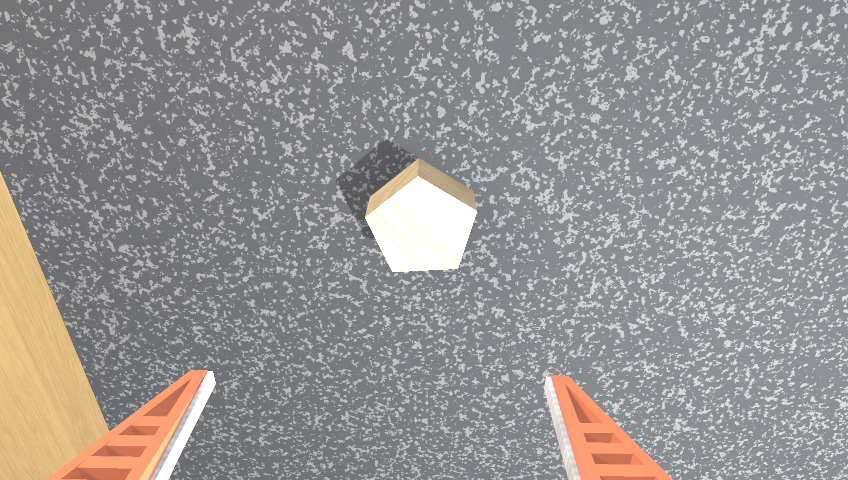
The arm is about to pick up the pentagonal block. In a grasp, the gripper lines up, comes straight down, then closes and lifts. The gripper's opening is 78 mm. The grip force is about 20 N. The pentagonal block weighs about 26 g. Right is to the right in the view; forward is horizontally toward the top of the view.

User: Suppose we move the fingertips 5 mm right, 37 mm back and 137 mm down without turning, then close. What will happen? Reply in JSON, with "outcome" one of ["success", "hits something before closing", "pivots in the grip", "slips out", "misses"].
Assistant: {"outcome": "success"}

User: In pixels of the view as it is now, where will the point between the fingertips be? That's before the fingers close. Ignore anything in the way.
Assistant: [415, 238]

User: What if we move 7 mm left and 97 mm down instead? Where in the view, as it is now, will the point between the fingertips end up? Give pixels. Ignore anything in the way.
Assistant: [382, 205]

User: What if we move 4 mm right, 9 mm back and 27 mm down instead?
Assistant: [400, 337]
